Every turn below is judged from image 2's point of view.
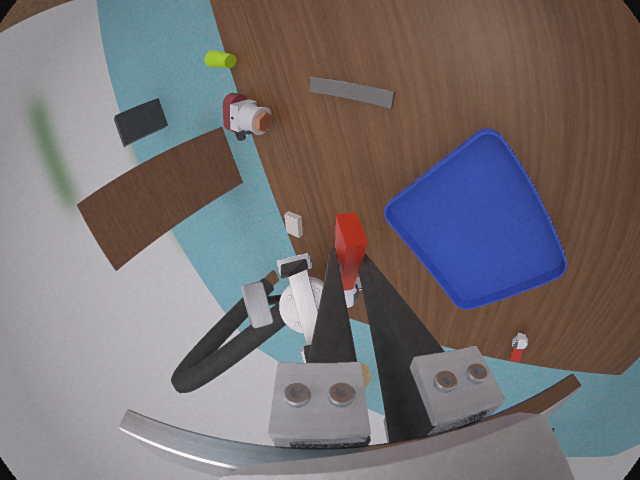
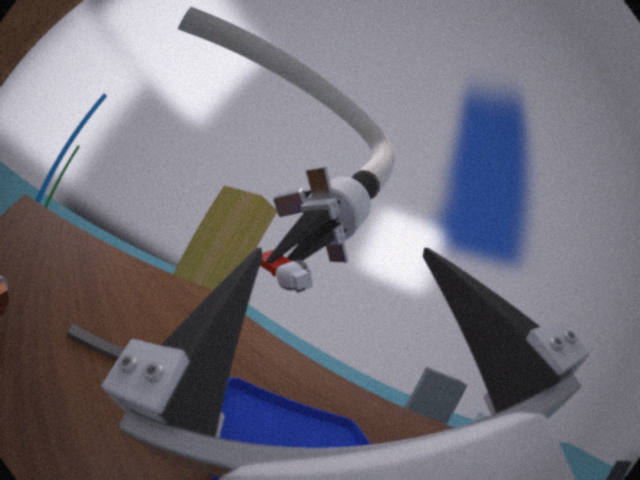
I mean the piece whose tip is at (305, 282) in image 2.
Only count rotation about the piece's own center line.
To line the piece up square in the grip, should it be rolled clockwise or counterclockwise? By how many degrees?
counterclockwise, 10°
